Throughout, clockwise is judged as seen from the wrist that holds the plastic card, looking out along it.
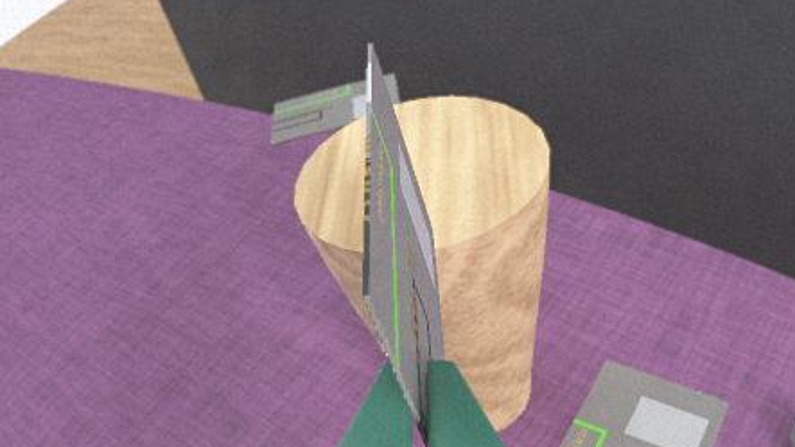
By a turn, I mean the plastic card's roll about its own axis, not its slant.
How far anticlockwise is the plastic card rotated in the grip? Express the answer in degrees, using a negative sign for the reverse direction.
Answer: 16
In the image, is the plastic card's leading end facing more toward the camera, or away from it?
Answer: Away
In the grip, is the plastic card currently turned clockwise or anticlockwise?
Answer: Anticlockwise
